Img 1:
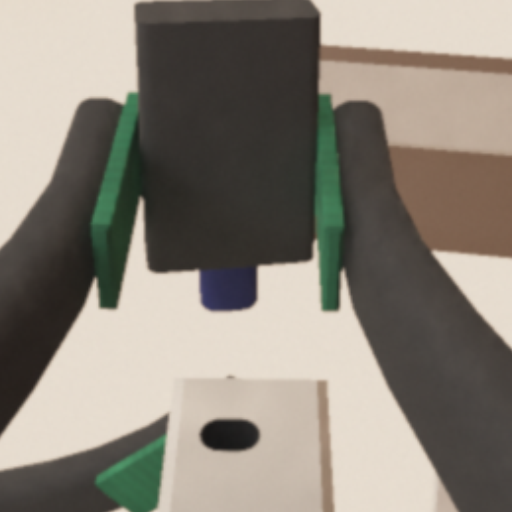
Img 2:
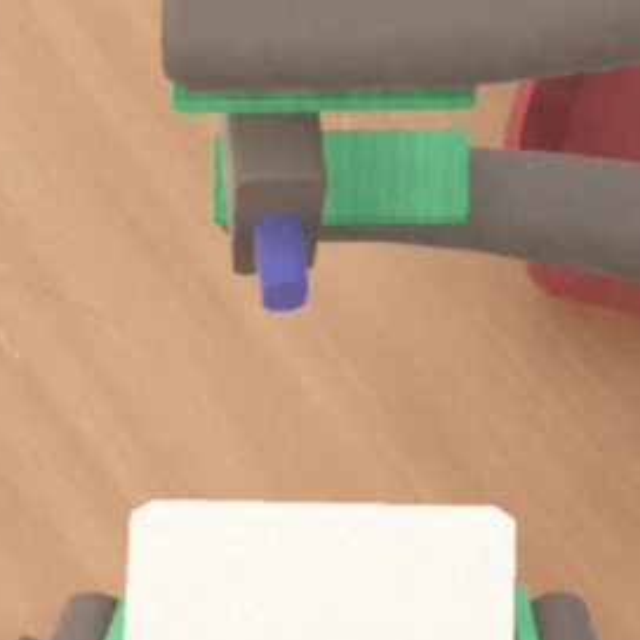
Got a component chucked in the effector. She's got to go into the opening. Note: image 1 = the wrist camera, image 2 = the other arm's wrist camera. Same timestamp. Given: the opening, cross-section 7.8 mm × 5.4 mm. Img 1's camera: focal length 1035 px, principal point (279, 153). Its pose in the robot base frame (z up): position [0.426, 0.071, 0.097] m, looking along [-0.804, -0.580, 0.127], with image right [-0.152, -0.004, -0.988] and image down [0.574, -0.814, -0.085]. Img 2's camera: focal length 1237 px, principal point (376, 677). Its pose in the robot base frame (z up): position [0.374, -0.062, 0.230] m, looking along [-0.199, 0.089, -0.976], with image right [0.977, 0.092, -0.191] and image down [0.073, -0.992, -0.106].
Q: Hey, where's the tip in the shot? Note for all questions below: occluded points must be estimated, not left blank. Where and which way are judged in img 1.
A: (228, 301)
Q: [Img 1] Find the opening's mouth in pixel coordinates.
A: (229, 434)
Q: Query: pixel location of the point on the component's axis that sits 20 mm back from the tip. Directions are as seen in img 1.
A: (227, 147)
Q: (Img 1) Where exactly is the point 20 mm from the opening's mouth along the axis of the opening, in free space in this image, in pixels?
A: (229, 317)
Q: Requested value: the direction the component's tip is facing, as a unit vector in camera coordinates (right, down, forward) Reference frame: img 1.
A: [-0.01, 0.92, 0.40]
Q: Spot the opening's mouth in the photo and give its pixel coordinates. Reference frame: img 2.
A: (275, 521)
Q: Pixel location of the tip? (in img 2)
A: (284, 297)
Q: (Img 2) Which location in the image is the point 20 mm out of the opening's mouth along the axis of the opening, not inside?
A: (283, 322)
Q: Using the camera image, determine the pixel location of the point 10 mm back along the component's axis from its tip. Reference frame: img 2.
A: (274, 202)
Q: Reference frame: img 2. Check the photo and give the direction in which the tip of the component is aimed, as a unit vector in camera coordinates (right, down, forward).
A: [0.11, 0.99, -0.11]
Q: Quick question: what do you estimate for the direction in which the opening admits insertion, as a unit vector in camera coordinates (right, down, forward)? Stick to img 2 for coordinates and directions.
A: [-0.03, 0.99, -0.12]
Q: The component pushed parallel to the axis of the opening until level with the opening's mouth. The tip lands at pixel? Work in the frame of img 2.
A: (275, 521)
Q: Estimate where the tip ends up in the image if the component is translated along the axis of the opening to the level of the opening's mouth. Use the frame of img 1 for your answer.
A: (229, 434)
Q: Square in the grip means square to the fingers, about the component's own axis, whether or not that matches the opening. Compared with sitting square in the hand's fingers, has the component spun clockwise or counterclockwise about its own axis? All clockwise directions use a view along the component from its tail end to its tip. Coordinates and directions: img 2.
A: counterclockwise
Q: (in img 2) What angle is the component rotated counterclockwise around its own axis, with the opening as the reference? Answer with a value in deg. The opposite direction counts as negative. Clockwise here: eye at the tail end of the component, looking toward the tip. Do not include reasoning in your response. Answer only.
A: 10
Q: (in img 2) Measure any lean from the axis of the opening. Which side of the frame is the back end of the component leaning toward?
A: Left
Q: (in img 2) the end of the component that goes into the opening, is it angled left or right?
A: right
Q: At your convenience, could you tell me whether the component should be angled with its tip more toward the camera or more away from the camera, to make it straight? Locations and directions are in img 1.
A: Away
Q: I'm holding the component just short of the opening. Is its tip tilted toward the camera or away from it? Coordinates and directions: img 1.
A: Toward the camera.
